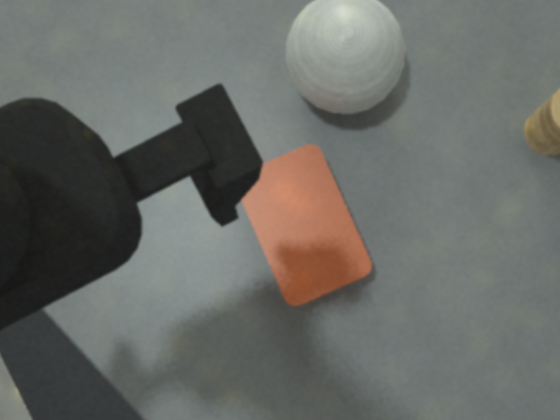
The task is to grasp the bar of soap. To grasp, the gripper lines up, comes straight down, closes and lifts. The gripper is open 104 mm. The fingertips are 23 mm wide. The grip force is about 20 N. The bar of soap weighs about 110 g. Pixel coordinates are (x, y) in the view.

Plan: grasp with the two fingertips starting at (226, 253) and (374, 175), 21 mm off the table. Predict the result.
It's held firmly, and lifts cleanly.
